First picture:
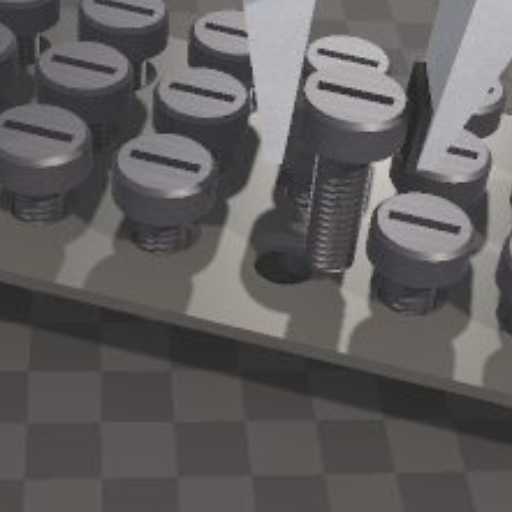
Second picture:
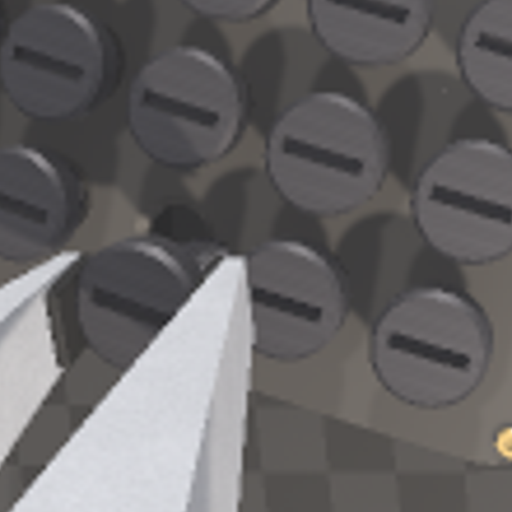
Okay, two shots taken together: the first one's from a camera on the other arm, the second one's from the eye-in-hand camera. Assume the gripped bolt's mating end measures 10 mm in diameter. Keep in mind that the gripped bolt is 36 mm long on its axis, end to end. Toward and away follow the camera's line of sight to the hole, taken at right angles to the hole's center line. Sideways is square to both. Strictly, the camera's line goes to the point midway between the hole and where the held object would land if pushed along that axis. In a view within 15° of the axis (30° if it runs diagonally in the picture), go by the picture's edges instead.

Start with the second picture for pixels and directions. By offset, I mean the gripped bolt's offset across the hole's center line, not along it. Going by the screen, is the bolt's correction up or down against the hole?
The correction is up on the screen.
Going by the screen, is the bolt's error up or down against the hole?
The error is down on the screen.
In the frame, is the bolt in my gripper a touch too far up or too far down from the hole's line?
down
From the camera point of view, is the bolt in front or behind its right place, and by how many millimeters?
In front, 5 mm
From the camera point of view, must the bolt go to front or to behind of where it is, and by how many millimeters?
To behind, 5 mm
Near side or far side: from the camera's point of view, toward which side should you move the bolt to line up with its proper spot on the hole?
Far side
